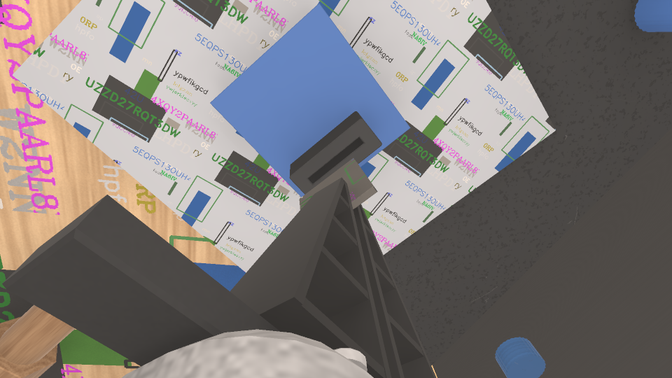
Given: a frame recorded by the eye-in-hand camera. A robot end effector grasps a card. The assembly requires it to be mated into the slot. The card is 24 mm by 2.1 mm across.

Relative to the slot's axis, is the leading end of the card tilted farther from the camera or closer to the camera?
farther
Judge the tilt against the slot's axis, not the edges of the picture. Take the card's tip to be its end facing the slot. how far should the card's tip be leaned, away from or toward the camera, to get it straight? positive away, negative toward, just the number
-4.2°
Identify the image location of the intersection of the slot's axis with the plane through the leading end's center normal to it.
(338, 170)
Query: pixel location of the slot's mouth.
(335, 161)
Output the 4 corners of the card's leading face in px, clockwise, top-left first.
(299, 198), (353, 157), (356, 162), (302, 202)
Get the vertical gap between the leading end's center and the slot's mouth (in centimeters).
0.96
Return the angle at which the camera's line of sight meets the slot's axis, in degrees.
19.7
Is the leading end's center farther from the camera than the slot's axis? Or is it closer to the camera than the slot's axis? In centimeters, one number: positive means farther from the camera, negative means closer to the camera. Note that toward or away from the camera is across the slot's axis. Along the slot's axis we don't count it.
+0.28
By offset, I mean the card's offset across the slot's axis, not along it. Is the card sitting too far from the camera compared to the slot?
Yes
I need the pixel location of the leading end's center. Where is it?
(327, 180)
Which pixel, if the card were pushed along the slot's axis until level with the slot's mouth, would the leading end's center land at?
(325, 171)
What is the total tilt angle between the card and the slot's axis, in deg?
4.8
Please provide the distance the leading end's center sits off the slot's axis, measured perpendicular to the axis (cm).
0.53
